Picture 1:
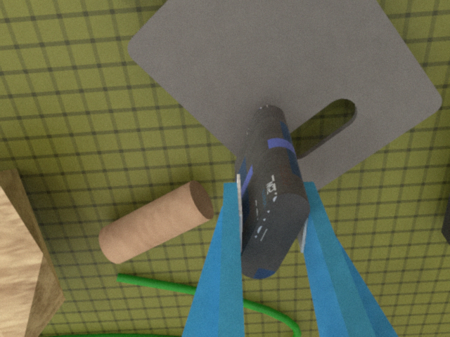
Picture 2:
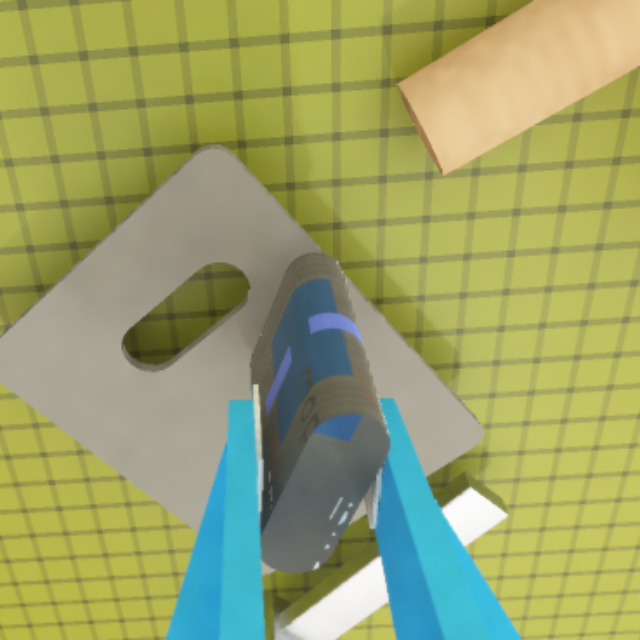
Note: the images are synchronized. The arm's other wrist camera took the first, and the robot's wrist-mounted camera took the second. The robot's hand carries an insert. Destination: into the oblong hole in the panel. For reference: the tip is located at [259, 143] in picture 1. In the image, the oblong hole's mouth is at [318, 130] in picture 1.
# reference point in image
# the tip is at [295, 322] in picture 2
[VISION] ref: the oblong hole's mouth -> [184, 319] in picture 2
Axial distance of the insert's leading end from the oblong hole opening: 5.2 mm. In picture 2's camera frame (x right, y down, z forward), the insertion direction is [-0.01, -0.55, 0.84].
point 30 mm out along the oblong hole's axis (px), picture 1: [336, 177]
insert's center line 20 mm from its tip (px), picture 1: [263, 174]
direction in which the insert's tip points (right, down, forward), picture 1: [-0.01, -0.55, 0.84]
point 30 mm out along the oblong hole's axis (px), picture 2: [175, 408]
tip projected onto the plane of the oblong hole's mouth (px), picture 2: [293, 309]
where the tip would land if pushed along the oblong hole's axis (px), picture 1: [258, 135]
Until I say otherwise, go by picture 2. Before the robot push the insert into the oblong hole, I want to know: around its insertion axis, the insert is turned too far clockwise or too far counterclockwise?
Too far counterclockwise
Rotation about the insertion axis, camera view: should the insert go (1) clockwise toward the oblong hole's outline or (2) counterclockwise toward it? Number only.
1
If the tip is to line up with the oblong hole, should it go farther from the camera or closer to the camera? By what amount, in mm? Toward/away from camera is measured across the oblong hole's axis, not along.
1.8 mm farther
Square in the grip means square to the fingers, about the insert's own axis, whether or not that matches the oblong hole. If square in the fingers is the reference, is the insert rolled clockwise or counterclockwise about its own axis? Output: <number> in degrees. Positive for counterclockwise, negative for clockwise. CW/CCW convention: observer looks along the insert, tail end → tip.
-19
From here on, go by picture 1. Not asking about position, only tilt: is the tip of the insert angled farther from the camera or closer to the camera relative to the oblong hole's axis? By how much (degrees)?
0 deg
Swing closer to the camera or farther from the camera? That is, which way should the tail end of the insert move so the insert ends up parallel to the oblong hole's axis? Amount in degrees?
0 deg
